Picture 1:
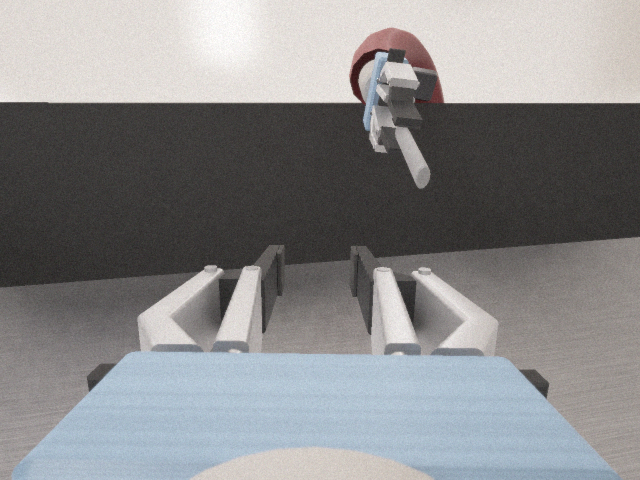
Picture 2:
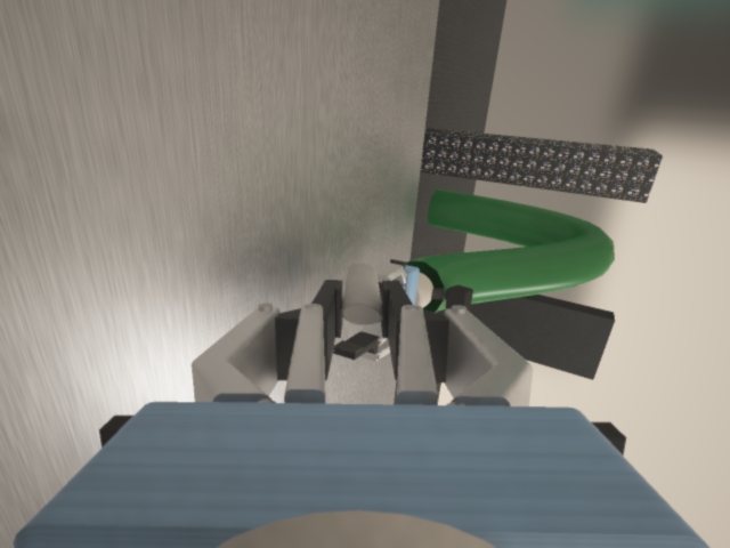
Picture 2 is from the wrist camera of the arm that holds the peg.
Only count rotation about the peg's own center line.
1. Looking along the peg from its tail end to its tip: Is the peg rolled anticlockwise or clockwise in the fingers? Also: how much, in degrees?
clockwise, 8 deg
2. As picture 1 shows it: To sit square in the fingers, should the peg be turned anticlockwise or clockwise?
clockwise
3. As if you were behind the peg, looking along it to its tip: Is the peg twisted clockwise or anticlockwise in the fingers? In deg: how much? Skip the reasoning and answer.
clockwise, 8 deg
